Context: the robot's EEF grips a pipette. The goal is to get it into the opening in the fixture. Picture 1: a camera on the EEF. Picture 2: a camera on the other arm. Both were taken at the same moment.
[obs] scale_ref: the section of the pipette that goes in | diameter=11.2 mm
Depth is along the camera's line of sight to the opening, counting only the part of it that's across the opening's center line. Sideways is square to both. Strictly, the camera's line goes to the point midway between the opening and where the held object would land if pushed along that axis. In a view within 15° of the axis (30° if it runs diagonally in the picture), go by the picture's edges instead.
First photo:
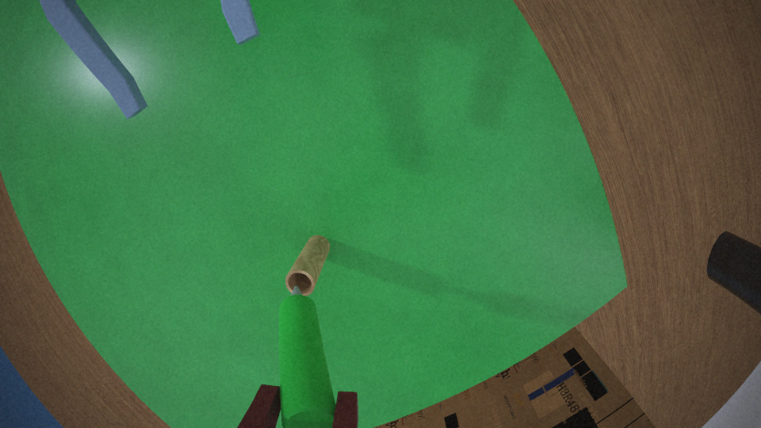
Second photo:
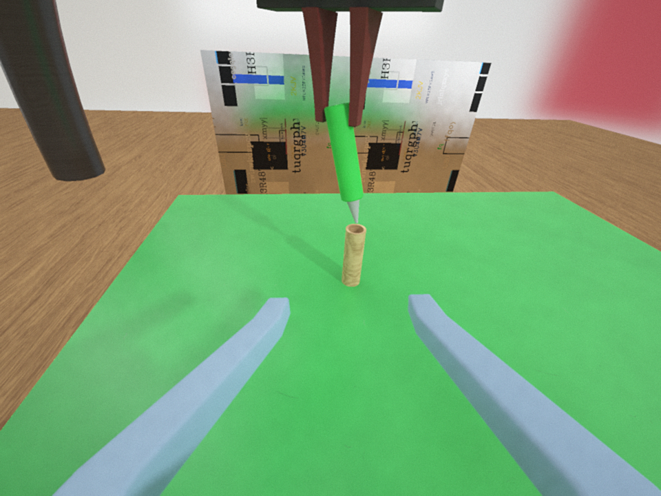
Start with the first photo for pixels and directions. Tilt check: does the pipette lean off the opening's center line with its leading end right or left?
left

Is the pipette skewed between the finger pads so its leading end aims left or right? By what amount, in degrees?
left, 16°
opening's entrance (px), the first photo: (299, 283)
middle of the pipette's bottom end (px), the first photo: (296, 287)
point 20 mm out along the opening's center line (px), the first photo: (290, 302)
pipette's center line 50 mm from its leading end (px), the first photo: (301, 347)
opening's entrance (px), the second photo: (355, 228)
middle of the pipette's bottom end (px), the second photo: (356, 222)
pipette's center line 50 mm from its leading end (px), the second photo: (346, 162)
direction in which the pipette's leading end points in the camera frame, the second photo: [0.19, 0.88, 0.44]
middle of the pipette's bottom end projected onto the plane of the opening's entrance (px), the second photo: (355, 229)
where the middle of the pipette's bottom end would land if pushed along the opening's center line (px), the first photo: (299, 282)

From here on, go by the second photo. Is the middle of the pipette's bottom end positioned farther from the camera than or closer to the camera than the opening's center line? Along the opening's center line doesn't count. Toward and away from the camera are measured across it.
closer

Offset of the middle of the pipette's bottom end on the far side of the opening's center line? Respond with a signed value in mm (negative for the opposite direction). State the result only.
-1.0
